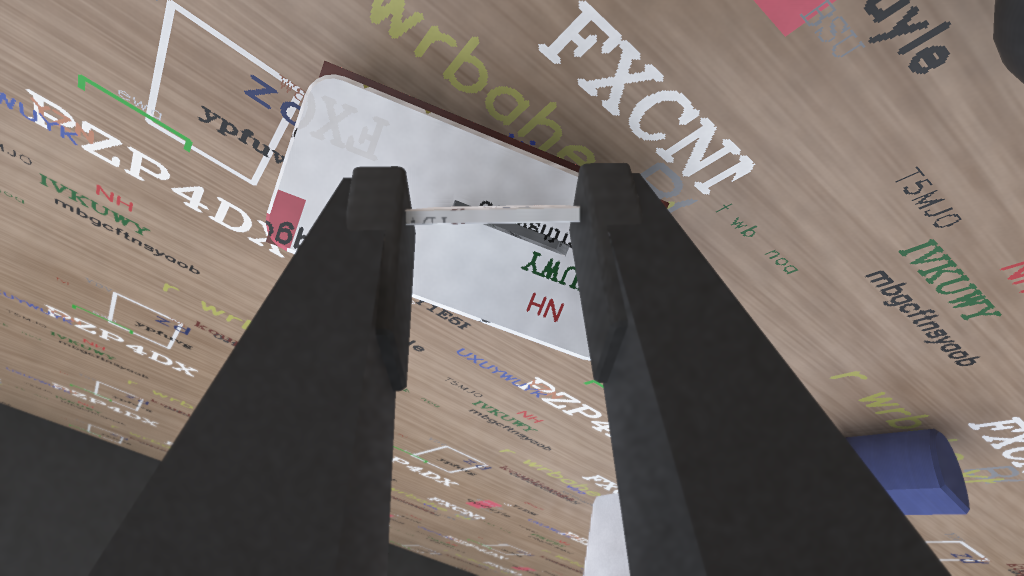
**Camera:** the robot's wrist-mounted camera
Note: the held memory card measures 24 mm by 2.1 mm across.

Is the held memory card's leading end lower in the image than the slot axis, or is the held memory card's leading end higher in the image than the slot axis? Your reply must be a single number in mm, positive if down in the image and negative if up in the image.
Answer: -3.4

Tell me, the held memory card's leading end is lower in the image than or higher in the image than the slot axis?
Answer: higher

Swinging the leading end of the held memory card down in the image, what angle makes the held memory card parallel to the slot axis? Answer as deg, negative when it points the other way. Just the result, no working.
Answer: -1

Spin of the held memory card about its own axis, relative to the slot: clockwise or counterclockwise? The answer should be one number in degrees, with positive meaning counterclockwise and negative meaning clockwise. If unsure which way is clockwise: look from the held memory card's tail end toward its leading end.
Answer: 22

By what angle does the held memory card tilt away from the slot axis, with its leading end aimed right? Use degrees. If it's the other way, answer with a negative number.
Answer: 4

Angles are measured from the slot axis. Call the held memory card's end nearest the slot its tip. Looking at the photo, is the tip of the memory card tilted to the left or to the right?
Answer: To the right.
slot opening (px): (511, 228)
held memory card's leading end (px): (498, 211)
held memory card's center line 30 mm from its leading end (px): (492, 215)
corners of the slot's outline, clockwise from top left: (454, 199), (570, 244), (565, 256), (450, 211)
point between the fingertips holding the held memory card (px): (493, 200)
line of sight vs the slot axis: 6°

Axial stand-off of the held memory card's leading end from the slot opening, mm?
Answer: Unclear when looking along the axis: roughly 0 to 4 mm. A look from the side would settle it.
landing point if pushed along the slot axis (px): (497, 211)
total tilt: 4°
